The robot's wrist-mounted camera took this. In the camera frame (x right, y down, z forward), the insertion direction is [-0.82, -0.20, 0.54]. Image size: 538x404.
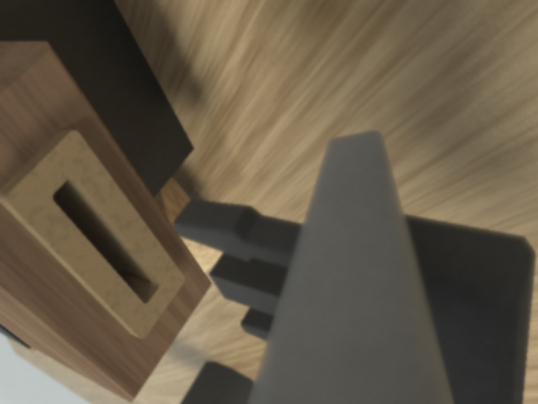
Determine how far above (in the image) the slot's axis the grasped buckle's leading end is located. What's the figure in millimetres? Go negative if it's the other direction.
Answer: 1.2

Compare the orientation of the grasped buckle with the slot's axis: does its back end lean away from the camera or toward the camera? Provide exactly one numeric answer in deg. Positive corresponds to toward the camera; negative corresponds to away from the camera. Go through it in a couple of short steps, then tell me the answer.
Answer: If it were straight, the grasped buckle would be seen about 54° from end-on
It's seen about 54° from end-on
Its back end leans 54 - 54 = 0°
Answer: 0

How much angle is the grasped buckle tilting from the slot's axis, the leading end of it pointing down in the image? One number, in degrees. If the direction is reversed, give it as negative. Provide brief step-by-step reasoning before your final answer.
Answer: Leading end at [222, 273]
30 mm back along its center line: [461, 348]
If it were straight, that would be at [461, 348]
The difference has a component of 0.0 px down in the image
At about 10.44 px/mm, that's 0.0 / 10.44 = 0.0 mm
Its back end leans asin(0.0 / 30) = 0° that way
Answer: 0

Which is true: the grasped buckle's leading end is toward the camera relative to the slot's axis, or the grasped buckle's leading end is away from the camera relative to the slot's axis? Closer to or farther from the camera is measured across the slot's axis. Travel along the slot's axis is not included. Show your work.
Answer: Leading end at [222, 273], slot at [112, 246]
Gap along the axis ≈ 23.2 mm
Pushed straight in, it lands at [104, 236]
Its miss has a component of 11.0 px toward the camera
Scale that way ≈ 5.08 px/mm
Offset = 11.0 / 5.08 = 2.2 mm
Answer: Toward
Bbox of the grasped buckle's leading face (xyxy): [171, 197, 260, 333]
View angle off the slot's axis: 42°
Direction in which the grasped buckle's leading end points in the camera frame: [-0.82, -0.20, 0.54]
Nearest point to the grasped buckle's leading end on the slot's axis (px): [228, 284]
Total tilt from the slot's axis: 0°
